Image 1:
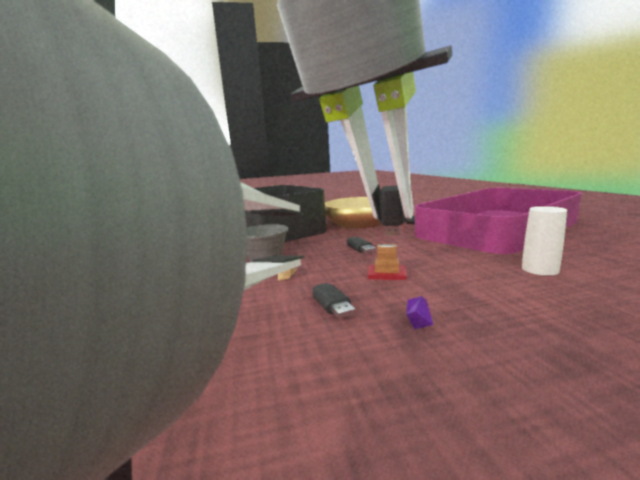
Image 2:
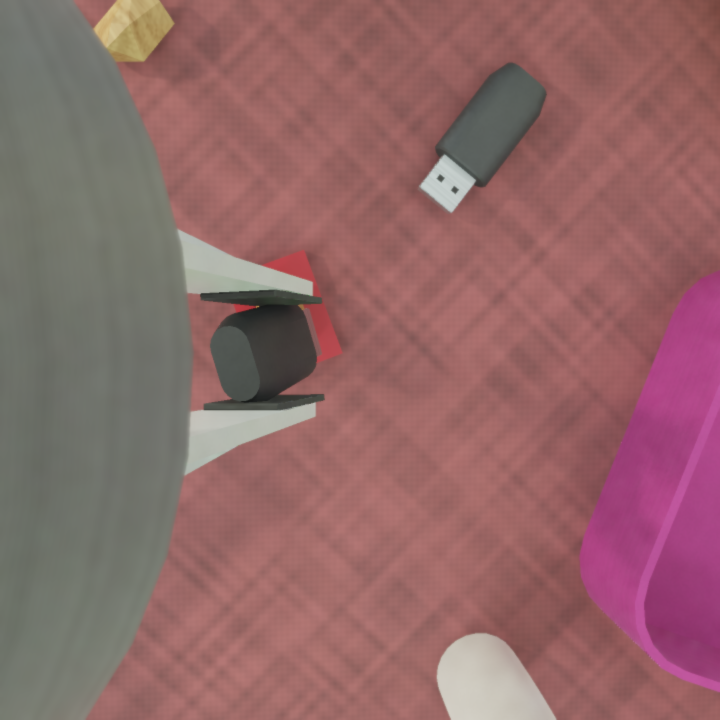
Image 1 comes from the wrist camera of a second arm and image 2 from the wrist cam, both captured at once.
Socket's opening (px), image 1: (386,245)
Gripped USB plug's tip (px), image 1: (392,234)
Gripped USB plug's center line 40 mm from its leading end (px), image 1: (391,192)
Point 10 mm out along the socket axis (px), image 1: (386,234)
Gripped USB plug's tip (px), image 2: (307,333)
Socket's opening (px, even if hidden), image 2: (284,318)
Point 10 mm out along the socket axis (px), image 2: (284,319)
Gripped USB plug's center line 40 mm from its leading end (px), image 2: (243,360)
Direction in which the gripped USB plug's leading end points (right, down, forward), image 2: [0.25, -0.17, 0.95]
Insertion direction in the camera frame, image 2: [-0.11, -0.08, 0.99]
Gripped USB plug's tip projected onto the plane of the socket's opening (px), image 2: (306,331)
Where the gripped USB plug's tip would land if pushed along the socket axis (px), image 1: (392,244)
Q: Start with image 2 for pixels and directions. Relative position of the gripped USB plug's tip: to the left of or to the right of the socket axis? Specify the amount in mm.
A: Right, 6 mm
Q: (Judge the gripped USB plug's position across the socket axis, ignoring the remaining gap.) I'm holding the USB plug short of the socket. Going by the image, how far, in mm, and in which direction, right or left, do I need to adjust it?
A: 6 mm, left
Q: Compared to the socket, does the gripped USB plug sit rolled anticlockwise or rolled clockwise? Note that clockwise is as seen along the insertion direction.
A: Clockwise
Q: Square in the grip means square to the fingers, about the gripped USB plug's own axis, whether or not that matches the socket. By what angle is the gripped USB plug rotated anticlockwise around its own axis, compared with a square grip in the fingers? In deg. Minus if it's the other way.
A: +13
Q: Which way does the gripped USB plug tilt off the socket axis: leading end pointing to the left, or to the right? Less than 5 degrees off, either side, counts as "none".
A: Right
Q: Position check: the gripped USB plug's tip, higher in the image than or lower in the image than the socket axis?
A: Lower
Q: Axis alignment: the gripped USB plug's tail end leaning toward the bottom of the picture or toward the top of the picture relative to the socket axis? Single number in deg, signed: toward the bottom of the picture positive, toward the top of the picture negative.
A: +5
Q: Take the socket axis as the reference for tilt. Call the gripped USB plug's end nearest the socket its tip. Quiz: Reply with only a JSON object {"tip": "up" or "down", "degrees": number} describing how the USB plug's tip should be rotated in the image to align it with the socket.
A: {"tip": "down", "degrees": 5}
